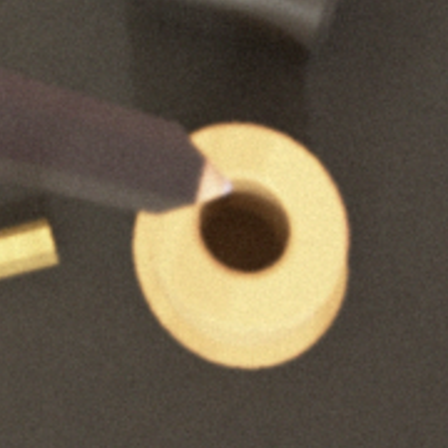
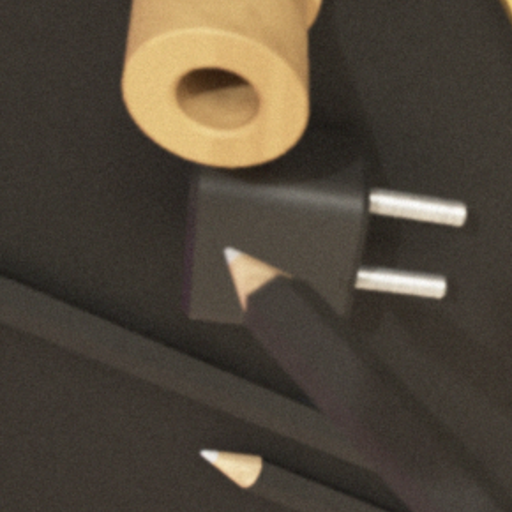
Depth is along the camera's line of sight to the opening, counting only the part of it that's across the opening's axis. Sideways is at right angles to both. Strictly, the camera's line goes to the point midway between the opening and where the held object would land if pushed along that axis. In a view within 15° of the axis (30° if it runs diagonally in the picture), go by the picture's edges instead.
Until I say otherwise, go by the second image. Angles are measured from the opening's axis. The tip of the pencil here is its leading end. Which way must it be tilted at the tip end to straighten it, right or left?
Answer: right
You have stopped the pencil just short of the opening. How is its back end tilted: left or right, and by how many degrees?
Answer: Right, 28°
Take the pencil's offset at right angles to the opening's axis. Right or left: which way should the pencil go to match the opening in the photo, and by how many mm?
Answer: Left, 2 mm
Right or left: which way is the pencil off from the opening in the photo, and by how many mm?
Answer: Right, 2 mm
